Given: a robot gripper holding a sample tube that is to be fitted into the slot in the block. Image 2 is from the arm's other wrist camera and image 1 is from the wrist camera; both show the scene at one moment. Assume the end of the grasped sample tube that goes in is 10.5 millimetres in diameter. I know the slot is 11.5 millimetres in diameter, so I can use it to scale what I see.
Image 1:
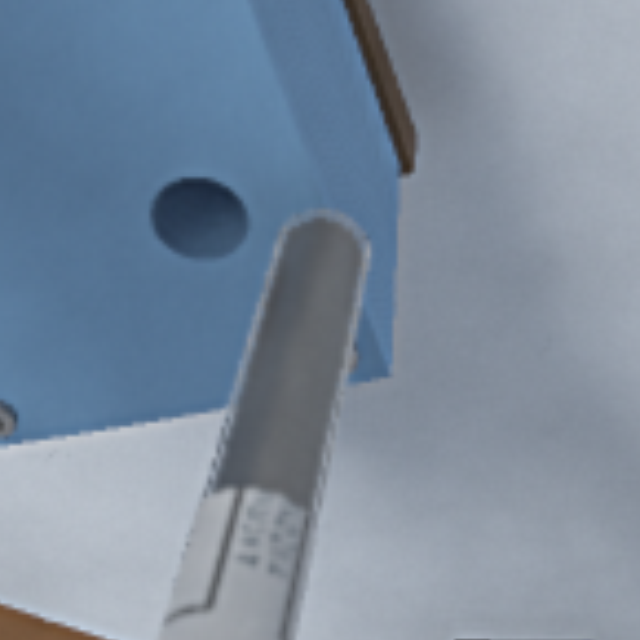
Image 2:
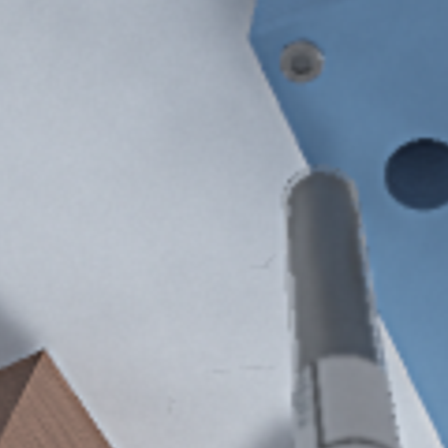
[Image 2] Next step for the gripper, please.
Swing the sample tube's back end 4° left, pivoting on its tip. Move the sample tube 14.7 mm right. Then push it straight in.
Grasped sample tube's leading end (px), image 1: (324, 244)
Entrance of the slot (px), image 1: (199, 219)
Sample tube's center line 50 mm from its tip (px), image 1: (241, 582)
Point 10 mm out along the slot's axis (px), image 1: (186, 270)
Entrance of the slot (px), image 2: (424, 175)
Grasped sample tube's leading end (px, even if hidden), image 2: (320, 195)
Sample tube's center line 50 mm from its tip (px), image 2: (345, 432)
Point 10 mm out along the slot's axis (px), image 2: (429, 209)
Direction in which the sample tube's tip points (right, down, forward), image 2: [-0.14, -0.58, 0.80]
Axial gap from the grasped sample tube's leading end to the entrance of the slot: 3.9 mm
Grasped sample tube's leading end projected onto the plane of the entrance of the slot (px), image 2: (320, 182)
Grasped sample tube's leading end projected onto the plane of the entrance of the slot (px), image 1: (327, 224)
